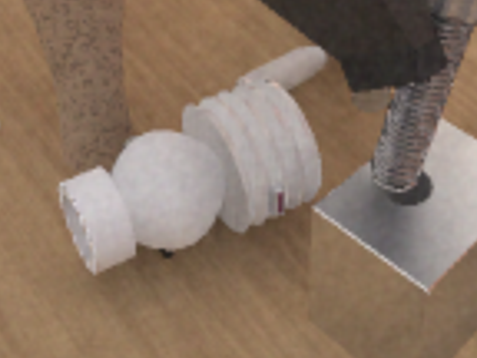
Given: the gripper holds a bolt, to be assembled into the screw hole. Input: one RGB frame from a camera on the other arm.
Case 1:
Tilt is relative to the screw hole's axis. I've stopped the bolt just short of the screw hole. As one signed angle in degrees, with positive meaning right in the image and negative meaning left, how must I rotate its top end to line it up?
-9°
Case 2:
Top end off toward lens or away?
away
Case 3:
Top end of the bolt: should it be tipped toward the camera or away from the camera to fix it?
toward
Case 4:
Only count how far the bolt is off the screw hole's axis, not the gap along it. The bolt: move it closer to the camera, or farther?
Closer
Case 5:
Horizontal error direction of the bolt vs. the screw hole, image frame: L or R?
L
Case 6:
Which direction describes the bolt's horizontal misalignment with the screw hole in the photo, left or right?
Left
